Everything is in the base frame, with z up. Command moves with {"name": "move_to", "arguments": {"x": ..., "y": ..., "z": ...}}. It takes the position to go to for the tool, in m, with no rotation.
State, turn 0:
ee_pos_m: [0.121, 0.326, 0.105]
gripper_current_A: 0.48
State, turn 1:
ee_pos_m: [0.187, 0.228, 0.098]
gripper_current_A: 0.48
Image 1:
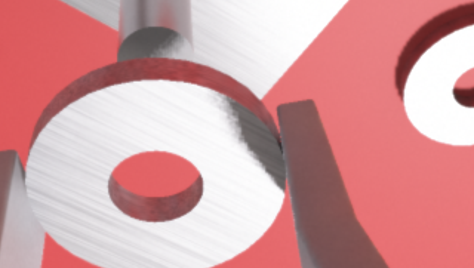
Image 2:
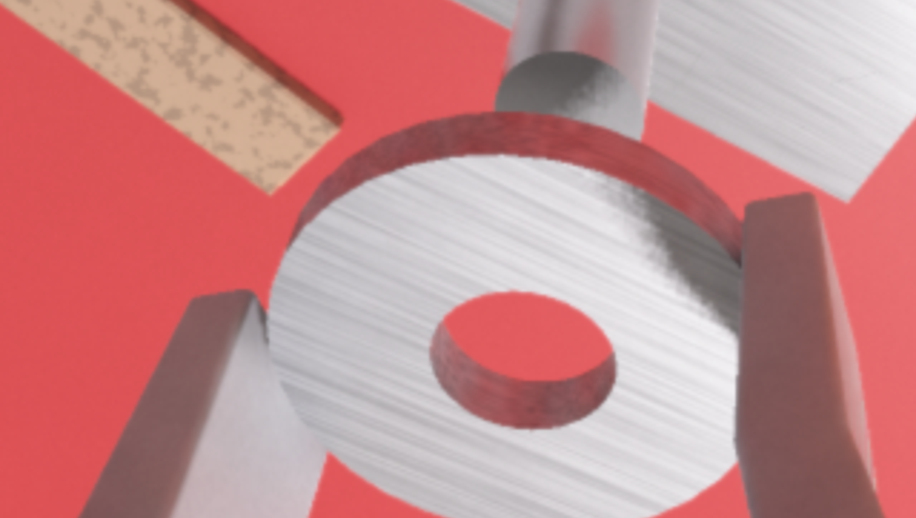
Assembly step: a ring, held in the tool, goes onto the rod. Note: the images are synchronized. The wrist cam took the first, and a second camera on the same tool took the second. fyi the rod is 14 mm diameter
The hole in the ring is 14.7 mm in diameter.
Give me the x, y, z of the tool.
[0.187, 0.228, 0.098]
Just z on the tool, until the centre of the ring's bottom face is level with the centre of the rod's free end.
{"name": "move_to", "arguments": {"x": 0.187, "y": 0.228, "z": 0.069}}
